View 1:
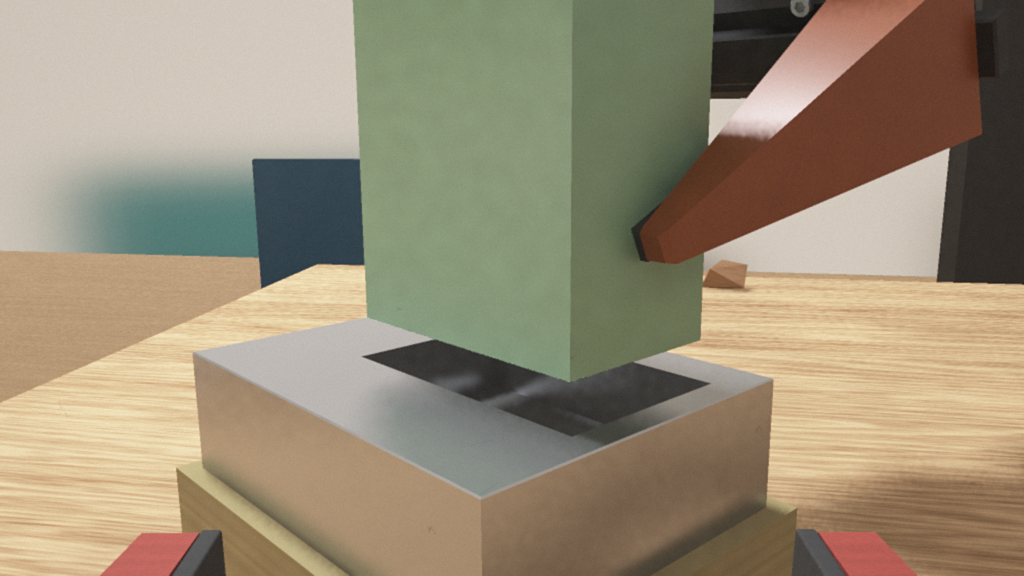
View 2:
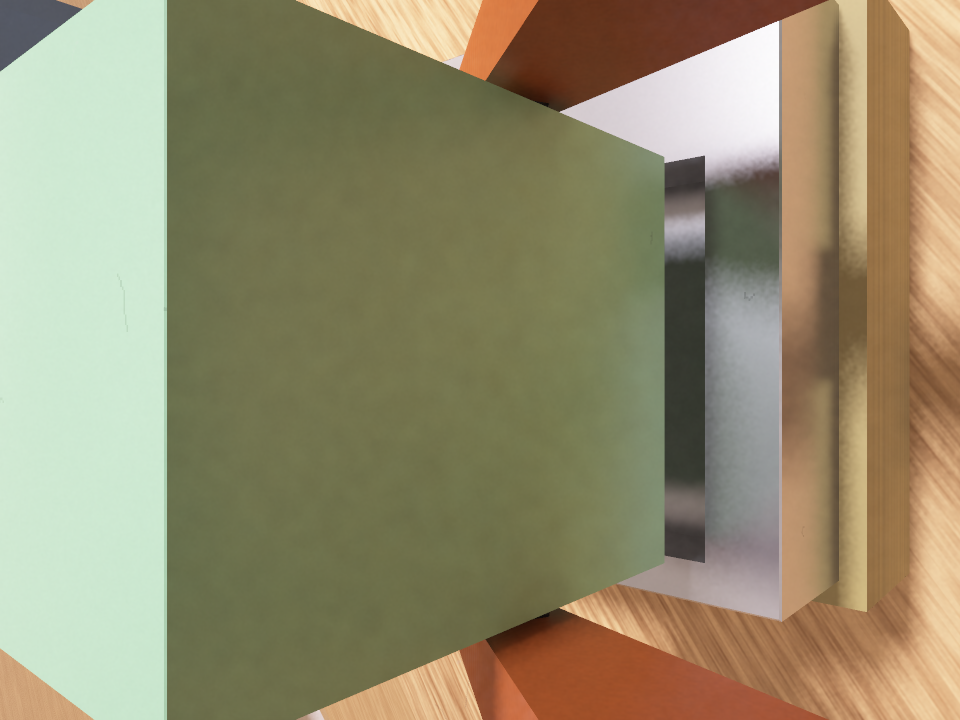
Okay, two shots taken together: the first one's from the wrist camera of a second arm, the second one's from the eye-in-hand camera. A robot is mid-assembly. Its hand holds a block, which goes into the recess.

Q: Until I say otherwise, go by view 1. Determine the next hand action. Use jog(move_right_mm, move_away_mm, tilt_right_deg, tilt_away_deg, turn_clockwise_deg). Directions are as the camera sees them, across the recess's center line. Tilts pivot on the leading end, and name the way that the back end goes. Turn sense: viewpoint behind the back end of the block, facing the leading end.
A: jog(0.4, 0.5, 0, 0, 0)
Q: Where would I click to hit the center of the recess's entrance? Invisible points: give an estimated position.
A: (526,369)
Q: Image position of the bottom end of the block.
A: (524,328)
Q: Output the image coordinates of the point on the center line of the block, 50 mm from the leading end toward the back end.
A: (522,67)
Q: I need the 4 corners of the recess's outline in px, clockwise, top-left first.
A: (360,356), (496,324), (711,383), (572,436)
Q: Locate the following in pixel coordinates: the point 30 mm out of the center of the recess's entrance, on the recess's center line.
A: (525,220)
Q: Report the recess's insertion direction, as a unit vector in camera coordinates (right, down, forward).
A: [0.01, 0.98, 0.21]
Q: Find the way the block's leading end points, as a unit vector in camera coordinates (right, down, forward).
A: [0.01, 0.98, 0.21]
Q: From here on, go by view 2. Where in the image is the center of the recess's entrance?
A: (596,359)
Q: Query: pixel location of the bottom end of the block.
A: (564,360)
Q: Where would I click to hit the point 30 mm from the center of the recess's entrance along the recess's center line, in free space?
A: (478,358)
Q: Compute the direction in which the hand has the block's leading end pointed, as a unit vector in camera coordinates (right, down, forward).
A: [0.66, 0.00, 0.75]
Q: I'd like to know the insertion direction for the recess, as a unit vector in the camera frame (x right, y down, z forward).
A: [0.66, 0.00, 0.75]
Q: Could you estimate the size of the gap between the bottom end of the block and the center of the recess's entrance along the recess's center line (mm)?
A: 8.5 mm
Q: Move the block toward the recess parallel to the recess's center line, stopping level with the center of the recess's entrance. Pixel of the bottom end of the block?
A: (593,360)
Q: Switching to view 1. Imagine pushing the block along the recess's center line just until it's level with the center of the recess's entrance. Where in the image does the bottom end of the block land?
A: (524,370)
